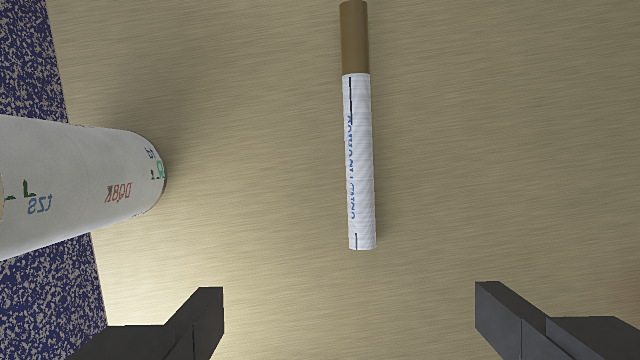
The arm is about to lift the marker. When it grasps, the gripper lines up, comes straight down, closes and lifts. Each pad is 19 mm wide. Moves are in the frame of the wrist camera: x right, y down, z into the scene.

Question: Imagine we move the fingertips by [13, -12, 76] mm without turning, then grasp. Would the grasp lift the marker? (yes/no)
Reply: yes
